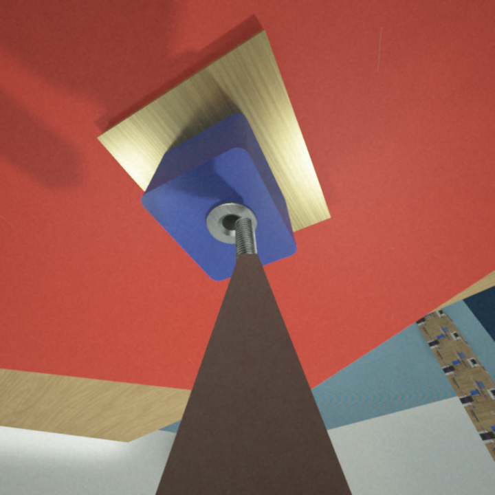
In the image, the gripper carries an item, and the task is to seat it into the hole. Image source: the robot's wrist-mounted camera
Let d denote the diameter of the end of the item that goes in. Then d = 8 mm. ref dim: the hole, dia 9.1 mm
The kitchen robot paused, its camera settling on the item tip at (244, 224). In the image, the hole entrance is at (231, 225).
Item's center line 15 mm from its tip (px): (245, 249)
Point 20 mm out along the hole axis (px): (230, 256)
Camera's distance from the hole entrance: 11.8 cm
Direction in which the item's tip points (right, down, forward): [-0.05, -0.69, 0.73]
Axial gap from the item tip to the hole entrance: 8 mm
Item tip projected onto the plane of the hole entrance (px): (244, 213)

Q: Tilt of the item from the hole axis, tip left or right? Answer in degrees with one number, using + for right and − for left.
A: -1

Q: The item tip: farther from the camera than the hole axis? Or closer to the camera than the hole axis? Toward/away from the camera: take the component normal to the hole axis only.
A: Closer

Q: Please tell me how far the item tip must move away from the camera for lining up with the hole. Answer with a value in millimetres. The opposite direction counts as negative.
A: 7
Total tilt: 1°
